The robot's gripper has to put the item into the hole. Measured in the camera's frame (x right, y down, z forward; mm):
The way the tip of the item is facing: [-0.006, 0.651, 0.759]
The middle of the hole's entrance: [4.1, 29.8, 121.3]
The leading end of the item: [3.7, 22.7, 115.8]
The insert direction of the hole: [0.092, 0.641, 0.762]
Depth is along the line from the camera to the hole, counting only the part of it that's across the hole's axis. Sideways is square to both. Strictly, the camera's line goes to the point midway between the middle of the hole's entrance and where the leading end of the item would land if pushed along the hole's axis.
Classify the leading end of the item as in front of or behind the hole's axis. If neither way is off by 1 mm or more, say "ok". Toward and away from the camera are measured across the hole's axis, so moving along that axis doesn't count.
Behind
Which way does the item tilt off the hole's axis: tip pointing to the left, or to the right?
Left
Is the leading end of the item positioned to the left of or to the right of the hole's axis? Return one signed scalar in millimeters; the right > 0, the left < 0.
+0.6
